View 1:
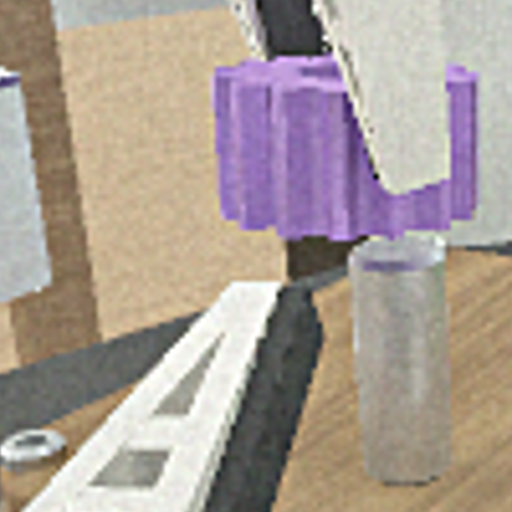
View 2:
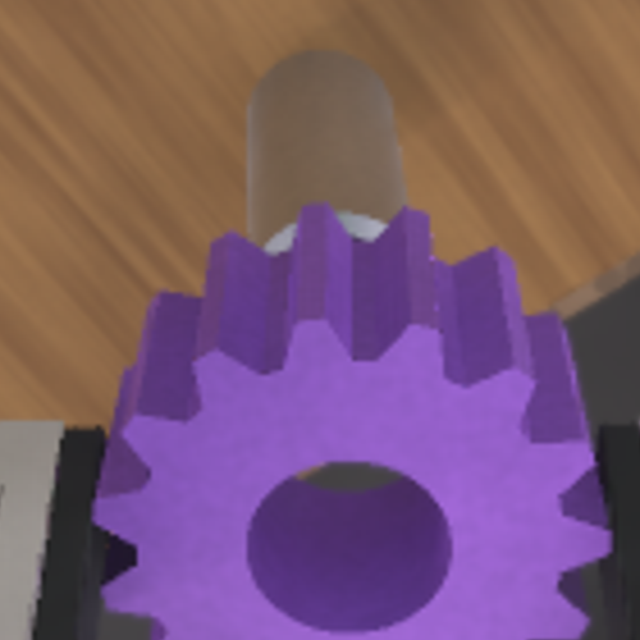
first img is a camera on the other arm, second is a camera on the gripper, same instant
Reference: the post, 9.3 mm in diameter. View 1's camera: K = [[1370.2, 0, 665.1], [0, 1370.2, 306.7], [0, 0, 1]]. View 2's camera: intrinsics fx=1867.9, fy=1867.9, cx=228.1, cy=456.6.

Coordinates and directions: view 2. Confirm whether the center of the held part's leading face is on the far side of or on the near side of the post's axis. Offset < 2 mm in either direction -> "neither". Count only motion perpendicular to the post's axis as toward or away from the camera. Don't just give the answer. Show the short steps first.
View 2: leading end at (348, 414), post at (336, 298)
View 1: leading end at (351, 208), post at (395, 248)
Let g be the gap along the axis, d the offset away from view 2's camera, and s the offset to the right in view 2
s ≈ 0.1 mm
In view 2 it looks 6.0 mm out along the axis: 0.49 g + 0.87 d = 6.0
In view 1 it looks 3.9 mm out along the axis: 0.94 g - 0.13 d - 0.3 s = 3.9
Solving: g = 4.8 mm, d = 4.2 mm
So: far side
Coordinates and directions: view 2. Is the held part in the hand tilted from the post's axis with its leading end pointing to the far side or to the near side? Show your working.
If it were straight, the held part would be seen about 33° from end-on
It's seen about 29° from end-on
Its tail end leans 33 - 29 = 4° to the near side, so its leading end points to the far side
So: far side
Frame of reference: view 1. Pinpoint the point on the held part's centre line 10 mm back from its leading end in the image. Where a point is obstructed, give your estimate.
(348, 103)
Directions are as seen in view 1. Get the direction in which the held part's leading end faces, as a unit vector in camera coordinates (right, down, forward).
[-0.04, 0.95, 0.30]
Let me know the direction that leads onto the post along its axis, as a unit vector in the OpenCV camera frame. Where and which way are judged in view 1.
[-0.02, 0.93, 0.37]
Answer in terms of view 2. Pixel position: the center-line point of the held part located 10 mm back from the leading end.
(348, 516)
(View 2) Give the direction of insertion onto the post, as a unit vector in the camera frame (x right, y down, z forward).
[0.00, -0.56, 0.83]
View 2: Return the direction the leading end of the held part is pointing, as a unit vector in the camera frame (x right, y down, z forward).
[0.05, -0.51, 0.86]
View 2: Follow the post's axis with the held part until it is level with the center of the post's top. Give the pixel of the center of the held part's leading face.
(344, 366)
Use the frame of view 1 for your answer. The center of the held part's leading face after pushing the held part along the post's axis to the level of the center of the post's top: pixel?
(355, 256)
